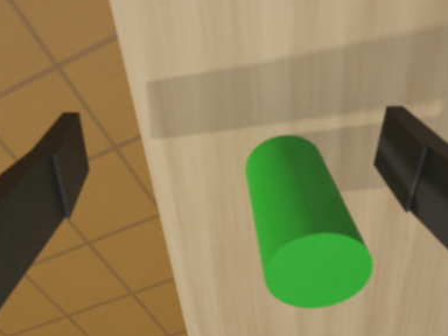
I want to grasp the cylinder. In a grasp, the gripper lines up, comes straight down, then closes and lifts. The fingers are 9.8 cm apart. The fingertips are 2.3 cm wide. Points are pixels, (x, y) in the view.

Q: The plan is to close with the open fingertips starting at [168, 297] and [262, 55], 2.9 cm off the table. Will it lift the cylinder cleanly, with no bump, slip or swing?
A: No
